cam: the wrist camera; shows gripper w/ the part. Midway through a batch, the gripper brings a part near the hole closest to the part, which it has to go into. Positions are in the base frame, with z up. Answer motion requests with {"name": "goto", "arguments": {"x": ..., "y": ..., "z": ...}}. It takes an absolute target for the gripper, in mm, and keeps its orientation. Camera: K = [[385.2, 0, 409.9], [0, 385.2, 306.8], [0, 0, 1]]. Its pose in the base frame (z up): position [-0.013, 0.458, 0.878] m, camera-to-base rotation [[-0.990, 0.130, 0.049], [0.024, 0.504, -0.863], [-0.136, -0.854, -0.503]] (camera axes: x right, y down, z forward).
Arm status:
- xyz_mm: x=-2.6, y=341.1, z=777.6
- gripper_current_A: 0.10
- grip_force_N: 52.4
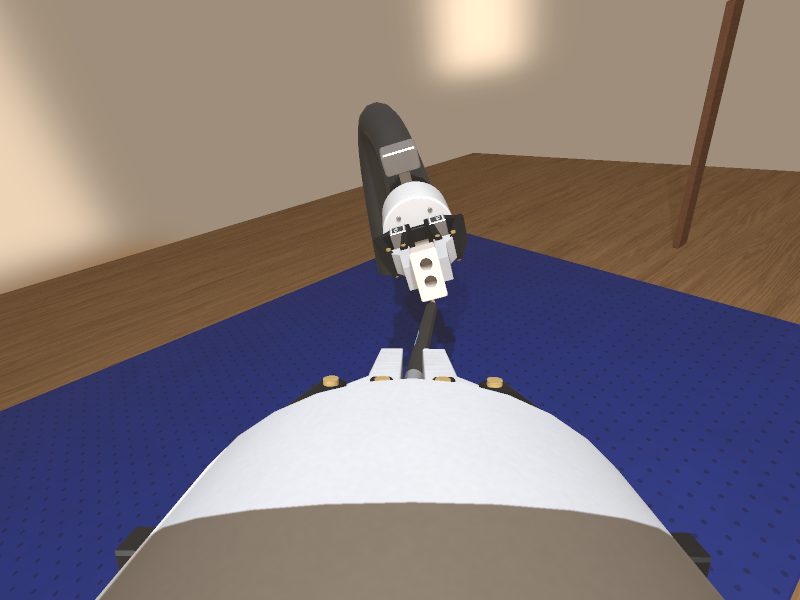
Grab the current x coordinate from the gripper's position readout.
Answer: -2.6 mm
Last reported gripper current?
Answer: 0.10 A
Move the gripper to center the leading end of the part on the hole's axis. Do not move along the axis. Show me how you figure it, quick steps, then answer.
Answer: Now at x=-2.6, y=341.1, z=777.6
Move by x=-0.5, y=0.7, z=-3.0
x: -2.6 - 0.5 = -3.1
y: 341.1 + 0.7 = 341.8
z: 777.6 - 3.0 = 774.6
So: {"name": "goto", "arguments": {"x": -3.1, "y": 341.8, "z": 774.6}}
